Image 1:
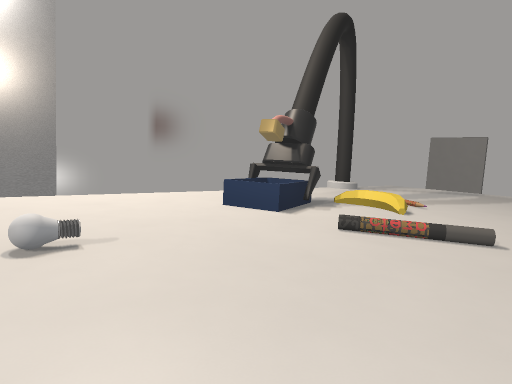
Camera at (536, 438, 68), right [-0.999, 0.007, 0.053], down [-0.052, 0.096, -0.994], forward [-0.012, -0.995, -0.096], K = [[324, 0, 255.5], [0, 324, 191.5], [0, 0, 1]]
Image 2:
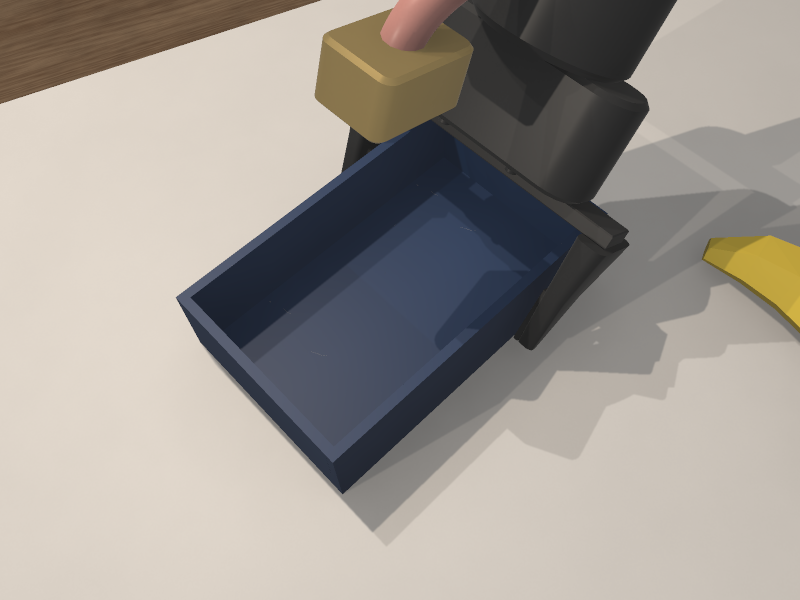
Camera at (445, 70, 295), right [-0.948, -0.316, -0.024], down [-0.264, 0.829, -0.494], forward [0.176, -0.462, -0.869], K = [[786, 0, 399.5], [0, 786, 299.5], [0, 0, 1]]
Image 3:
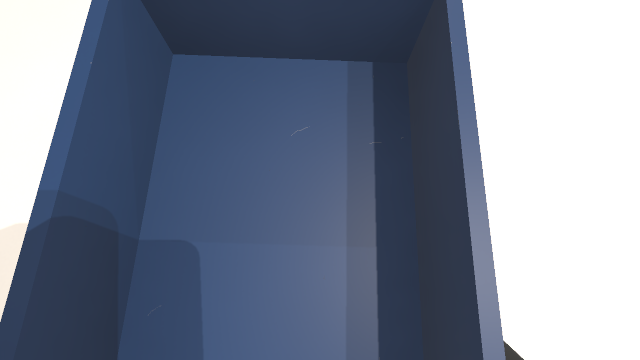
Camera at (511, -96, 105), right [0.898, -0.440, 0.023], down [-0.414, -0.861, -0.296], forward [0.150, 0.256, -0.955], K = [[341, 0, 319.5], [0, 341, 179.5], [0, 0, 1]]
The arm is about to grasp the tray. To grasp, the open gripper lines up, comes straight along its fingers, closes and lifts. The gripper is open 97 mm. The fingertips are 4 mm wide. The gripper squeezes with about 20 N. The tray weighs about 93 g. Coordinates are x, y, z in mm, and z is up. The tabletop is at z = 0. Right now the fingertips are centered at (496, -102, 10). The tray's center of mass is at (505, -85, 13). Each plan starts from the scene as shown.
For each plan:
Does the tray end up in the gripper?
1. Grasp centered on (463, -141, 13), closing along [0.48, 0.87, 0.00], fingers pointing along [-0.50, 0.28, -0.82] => Yes.
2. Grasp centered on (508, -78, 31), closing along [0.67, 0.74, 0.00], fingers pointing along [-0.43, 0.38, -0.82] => No.
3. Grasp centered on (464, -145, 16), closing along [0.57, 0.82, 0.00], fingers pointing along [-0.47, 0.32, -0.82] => Yes.
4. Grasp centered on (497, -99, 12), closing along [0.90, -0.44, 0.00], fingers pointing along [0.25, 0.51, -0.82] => Yes.
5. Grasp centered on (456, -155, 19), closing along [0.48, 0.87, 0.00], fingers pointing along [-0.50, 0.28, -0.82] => Yes.
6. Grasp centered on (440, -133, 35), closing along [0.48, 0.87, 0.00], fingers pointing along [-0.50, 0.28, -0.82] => Yes.
